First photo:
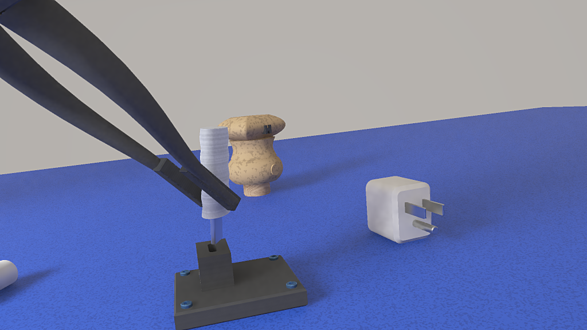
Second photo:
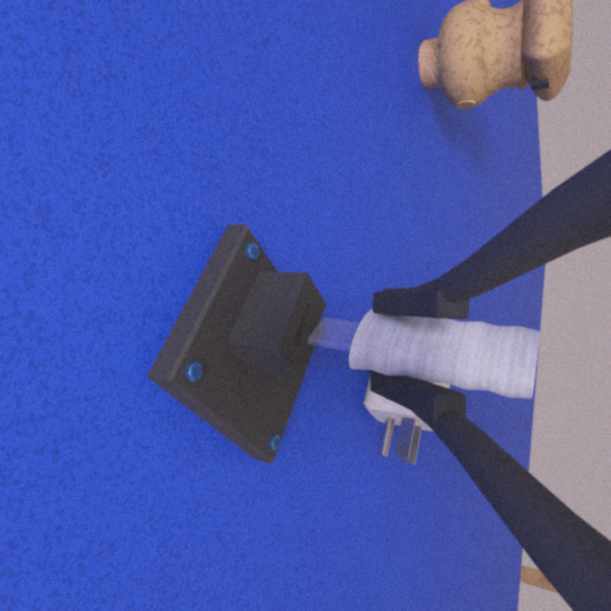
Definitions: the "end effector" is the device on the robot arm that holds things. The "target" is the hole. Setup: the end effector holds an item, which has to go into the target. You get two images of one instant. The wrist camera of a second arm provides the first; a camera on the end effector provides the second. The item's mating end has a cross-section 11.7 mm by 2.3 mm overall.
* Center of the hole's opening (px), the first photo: (212, 247)
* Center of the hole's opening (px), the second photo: (303, 324)
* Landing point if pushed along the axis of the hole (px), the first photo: (217, 246)
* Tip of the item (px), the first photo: (217, 240)
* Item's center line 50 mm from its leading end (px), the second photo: (511, 359)
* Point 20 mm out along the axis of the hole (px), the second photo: (371, 330)
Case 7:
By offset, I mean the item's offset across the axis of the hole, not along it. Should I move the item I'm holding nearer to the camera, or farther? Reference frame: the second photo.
I should move it nearer.
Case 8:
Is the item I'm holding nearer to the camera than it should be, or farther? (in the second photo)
It's farther than it should be.
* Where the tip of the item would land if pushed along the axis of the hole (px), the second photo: (307, 329)
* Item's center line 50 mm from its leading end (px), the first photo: (214, 138)
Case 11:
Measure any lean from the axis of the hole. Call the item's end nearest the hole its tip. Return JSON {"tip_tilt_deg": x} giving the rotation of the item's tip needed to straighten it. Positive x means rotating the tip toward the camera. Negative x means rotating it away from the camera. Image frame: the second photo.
{"tip_tilt_deg": -3.4}
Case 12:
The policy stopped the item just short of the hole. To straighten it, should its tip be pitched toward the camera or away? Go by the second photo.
Its tip should be pitched away from the camera.
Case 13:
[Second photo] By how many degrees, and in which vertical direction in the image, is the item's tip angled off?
3.4° up
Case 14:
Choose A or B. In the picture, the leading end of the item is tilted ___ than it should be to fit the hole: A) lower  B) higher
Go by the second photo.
B
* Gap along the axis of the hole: 3.1 mm
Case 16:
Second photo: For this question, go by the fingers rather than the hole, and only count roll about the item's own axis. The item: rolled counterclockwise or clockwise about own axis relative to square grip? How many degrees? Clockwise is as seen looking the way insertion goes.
Counterclockwise, 30.8°
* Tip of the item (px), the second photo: (316, 330)
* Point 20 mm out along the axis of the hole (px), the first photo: (207, 207)
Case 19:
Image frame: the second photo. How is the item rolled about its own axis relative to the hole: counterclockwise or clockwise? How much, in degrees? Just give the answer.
Clockwise, 24.6°
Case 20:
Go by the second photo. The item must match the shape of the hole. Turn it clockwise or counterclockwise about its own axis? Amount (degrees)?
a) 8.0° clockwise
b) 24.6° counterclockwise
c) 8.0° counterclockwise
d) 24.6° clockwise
b
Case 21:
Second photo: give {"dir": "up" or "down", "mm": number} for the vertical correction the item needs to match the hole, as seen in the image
{"dir": "up", "mm": 1.4}
